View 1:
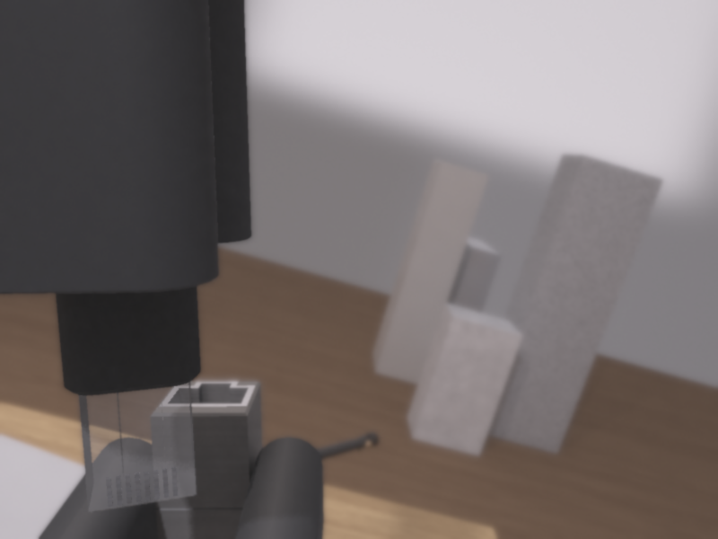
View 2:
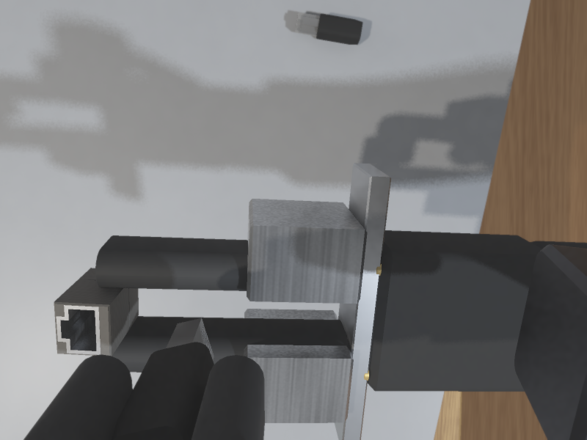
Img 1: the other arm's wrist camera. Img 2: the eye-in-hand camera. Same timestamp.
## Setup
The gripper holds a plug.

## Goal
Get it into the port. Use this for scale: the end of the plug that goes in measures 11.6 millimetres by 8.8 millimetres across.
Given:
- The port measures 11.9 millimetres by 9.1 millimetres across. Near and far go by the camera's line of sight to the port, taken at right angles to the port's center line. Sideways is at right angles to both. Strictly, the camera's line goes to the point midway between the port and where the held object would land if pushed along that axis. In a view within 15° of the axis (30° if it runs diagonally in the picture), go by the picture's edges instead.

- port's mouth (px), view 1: (209,395)
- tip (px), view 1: (144,490)
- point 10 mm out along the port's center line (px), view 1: (206,338)
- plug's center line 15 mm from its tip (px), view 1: (136,369)
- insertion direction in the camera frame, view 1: [0.00, 0.98, 0.18]
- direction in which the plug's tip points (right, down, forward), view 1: [0.00, 0.98, 0.18]
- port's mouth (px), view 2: (82,330)
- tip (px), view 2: (196,339)
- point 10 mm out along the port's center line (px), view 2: (66,349)
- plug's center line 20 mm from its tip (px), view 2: (180,383)
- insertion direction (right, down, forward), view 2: [-0.01, -0.26, 0.97]
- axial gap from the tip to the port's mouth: 0.4 mm
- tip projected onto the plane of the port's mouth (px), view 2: (196,339)
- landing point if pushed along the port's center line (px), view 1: (144,492)
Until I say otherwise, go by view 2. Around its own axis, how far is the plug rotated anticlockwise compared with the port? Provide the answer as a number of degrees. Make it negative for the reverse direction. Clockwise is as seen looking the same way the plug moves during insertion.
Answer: 17.6
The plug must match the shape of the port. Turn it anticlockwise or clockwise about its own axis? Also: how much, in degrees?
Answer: 17.6° clockwise
